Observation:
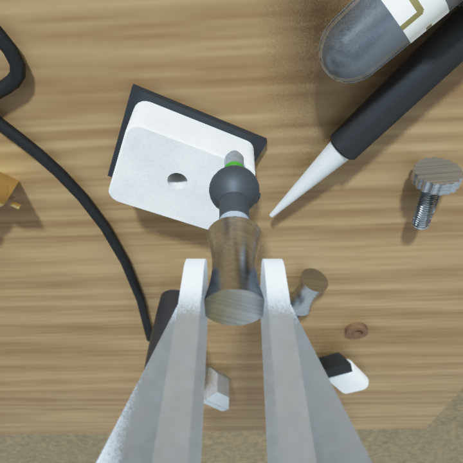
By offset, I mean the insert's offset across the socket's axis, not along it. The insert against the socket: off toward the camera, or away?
toward the camera

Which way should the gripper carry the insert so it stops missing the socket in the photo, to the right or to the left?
It should carry it to the left.

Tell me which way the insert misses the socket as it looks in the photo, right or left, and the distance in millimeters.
Right, 21 millimeters
